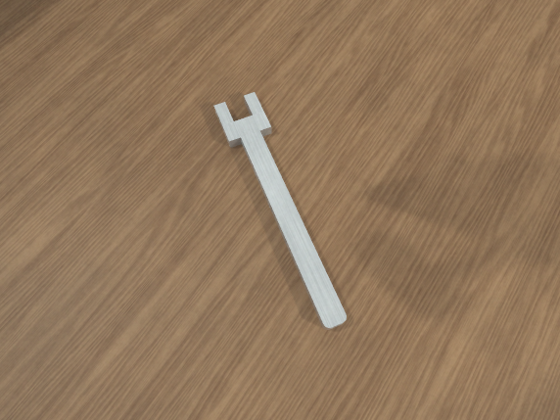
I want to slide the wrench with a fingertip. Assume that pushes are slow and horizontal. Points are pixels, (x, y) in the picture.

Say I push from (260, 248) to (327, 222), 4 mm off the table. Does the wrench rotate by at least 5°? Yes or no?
Yes

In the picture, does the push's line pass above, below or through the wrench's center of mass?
Below it

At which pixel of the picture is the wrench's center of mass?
(274, 190)

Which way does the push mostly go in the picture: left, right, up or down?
right
